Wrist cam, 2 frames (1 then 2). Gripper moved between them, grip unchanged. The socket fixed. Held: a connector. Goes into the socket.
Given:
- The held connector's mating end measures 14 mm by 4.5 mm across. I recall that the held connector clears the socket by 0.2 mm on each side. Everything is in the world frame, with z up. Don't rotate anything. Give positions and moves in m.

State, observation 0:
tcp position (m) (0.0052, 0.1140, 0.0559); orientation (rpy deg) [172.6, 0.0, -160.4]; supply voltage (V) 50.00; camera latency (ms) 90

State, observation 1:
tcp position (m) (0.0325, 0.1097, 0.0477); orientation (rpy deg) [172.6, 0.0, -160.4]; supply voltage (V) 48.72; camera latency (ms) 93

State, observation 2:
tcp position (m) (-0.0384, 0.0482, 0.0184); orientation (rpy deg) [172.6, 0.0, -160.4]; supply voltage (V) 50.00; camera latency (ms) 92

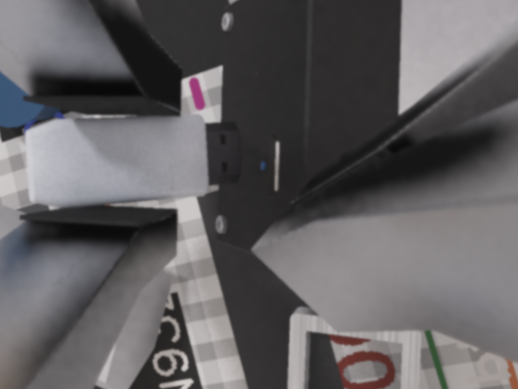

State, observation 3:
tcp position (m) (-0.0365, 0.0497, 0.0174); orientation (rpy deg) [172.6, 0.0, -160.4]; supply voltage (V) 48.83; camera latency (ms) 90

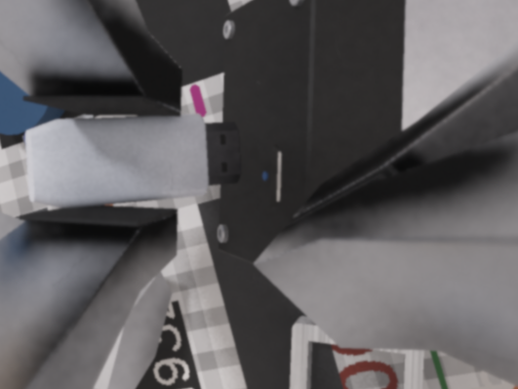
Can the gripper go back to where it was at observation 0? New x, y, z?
(0.0052, 0.1140, 0.0559)
